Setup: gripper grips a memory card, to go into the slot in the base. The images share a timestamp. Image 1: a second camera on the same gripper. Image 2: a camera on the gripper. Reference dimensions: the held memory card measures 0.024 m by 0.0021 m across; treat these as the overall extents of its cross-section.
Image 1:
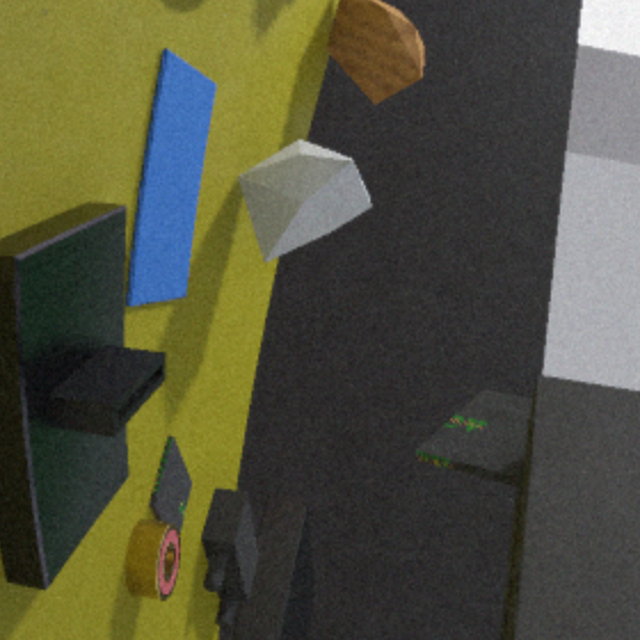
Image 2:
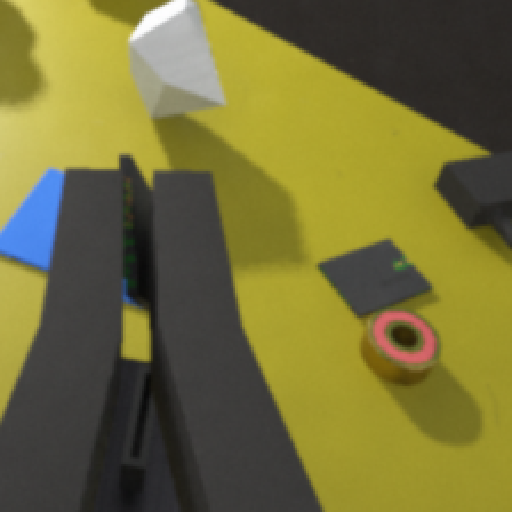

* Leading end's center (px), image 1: x=451, y=422
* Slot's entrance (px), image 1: x=141, y=392
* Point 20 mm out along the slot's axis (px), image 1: x=236, y=405
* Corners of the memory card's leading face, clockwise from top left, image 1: x=415, y=450, x=483, y=389, x=484, y=398, x=416, y=460
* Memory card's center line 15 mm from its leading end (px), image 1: x=520, y=439
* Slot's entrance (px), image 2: x=142, y=413
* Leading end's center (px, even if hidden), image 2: x=155, y=256
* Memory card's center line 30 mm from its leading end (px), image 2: x=129, y=225
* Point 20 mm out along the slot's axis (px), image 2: x=148, y=372
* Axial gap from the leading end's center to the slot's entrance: 61.6 mm
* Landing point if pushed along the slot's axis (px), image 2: x=137, y=408
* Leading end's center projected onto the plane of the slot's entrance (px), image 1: x=143, y=381
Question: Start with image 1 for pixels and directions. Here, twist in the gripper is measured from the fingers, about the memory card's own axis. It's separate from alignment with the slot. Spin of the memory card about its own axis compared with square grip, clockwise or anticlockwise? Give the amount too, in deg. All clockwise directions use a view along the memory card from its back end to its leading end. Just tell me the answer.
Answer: Anticlockwise, 3°
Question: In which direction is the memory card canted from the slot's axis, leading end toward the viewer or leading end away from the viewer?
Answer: Away
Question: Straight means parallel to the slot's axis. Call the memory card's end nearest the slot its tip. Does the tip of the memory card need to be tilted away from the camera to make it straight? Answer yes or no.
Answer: no
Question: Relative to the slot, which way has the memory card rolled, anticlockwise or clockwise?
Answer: Anticlockwise
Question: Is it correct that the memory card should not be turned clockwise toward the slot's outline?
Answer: No
